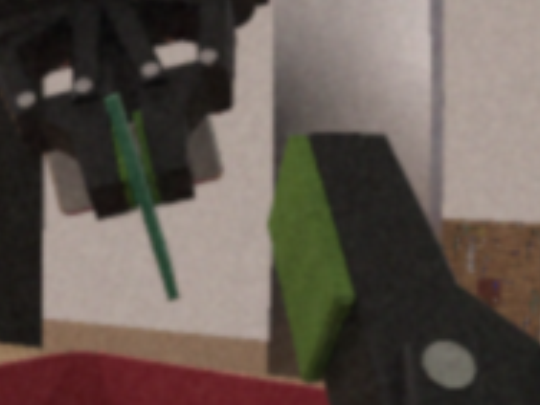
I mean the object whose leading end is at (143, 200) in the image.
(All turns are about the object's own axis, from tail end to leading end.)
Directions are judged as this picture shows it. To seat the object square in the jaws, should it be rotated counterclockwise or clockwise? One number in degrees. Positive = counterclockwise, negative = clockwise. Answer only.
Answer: -5
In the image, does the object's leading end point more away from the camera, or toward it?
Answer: toward
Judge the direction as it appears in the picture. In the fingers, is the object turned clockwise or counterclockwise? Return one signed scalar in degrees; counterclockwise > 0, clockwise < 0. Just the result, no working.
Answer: 5
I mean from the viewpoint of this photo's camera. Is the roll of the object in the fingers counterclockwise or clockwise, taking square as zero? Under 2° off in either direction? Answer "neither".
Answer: counterclockwise
